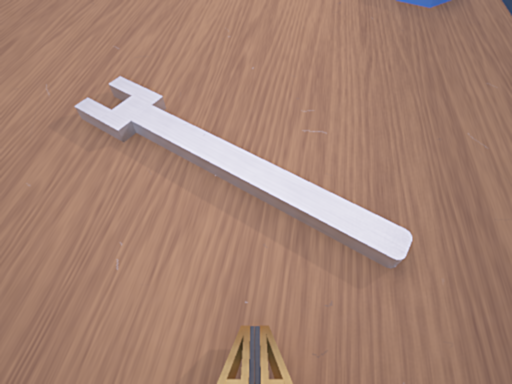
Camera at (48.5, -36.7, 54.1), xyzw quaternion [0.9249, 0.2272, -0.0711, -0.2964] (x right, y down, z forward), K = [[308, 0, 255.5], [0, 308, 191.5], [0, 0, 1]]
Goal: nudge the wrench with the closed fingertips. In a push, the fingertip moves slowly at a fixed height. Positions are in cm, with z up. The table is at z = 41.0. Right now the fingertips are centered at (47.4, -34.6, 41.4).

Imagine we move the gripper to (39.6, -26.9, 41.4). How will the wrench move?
It slides along with almost no turn.

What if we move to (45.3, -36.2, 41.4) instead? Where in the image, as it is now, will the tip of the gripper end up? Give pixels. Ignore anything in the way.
(184, 348)

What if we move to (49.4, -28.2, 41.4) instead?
(356, 225)
